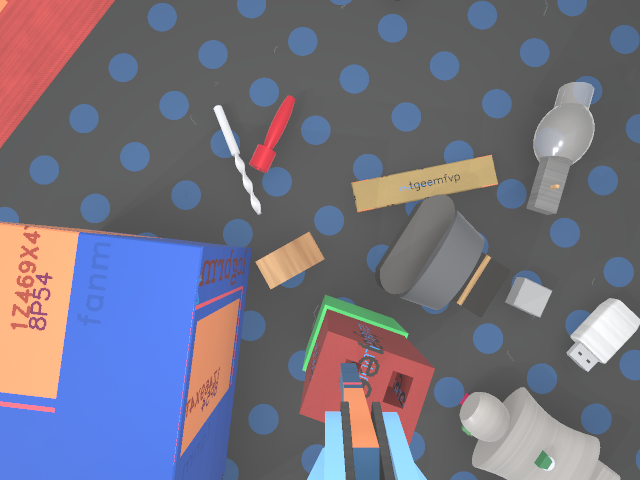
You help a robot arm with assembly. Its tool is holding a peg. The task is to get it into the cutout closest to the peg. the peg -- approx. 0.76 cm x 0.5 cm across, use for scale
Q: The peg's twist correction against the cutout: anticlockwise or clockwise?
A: The twist correction is clockwise.
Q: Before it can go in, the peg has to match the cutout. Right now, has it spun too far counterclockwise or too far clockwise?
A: counterclockwise
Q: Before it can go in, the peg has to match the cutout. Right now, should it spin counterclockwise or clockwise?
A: clockwise
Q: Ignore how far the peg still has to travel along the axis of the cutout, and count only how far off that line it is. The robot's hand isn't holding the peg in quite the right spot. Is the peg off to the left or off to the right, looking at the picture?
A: It's off to the left.
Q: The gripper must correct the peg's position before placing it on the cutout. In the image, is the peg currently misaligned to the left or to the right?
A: To the left
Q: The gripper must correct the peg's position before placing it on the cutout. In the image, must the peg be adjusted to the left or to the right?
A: To the right
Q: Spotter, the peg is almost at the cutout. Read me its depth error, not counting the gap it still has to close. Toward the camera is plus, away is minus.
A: +1.5 mm
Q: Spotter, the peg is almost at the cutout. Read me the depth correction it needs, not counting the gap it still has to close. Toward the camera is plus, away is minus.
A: -1.5 mm
